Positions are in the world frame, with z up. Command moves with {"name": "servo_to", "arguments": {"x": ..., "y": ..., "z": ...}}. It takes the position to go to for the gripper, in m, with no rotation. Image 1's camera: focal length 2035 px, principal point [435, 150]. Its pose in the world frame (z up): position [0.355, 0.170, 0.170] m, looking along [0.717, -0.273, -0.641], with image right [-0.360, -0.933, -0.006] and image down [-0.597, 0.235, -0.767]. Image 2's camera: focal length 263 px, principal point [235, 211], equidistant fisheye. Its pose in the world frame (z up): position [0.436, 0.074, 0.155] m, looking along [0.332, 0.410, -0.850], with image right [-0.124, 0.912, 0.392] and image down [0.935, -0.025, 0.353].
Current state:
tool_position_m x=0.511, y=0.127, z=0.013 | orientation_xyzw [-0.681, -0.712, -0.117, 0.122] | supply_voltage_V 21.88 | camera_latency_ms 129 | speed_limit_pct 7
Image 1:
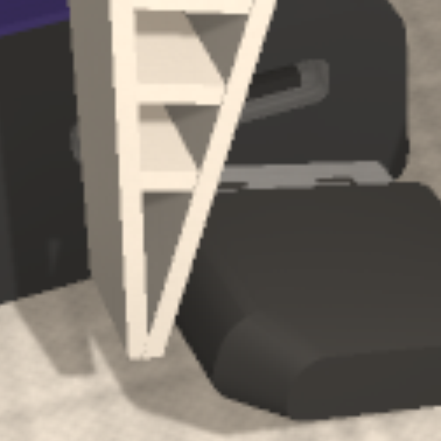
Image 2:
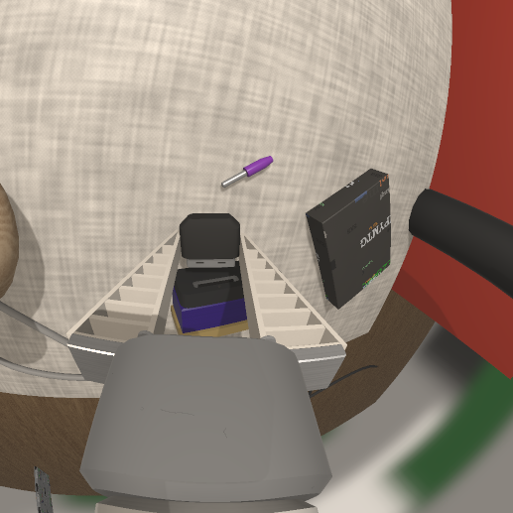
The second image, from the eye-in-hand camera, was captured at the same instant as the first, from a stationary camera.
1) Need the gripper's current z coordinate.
0.013 m
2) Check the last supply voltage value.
21.88 V
